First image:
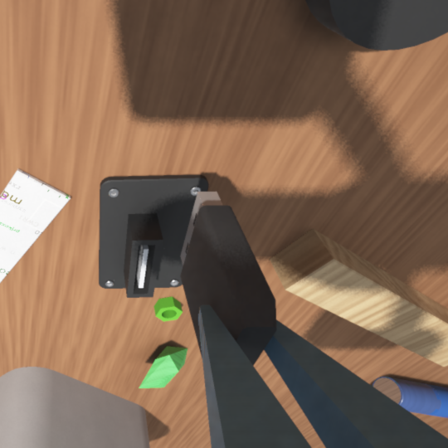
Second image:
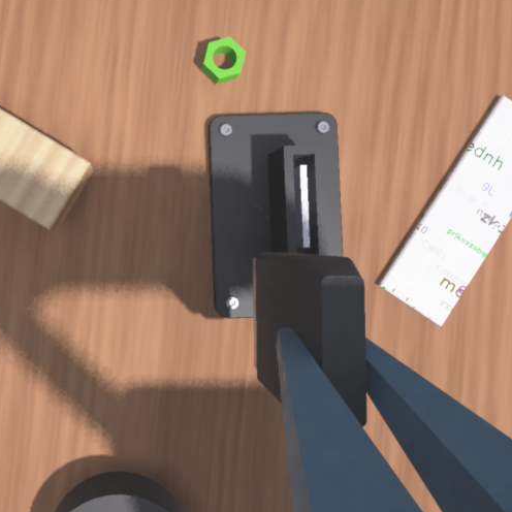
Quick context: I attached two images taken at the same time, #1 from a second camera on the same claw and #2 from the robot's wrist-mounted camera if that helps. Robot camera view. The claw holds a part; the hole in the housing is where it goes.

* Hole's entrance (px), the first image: (143, 271)
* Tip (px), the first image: (196, 225)
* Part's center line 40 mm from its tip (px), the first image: (230, 320)
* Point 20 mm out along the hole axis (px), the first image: (150, 310)
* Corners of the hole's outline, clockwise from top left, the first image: (138, 245), (155, 244), (147, 293), (133, 294)
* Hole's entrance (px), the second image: (305, 205)
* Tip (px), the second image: (264, 312)
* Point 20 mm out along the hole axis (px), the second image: (334, 200)
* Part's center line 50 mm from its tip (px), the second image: (341, 350)
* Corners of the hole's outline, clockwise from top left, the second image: (292, 154), (314, 153), (319, 257), (297, 258)
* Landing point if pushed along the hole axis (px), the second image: (258, 309)
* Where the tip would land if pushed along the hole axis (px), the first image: (193, 215)
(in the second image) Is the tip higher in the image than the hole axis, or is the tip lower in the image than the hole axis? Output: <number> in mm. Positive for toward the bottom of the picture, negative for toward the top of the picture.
33
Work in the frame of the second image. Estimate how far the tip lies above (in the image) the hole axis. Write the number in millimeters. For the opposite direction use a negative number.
-33
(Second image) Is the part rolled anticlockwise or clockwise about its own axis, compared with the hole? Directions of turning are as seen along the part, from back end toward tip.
Clockwise
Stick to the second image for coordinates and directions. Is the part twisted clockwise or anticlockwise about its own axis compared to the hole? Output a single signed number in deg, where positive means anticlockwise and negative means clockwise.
-2
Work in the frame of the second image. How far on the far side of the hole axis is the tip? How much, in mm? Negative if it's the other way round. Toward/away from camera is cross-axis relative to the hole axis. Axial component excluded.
-11
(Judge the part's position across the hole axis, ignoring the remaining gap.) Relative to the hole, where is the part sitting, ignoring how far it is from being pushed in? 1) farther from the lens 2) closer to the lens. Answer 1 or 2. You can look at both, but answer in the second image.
2
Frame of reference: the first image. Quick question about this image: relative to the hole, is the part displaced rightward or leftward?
It's displaced rightward.
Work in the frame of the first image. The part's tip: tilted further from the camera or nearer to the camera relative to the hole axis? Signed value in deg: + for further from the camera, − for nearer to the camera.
0
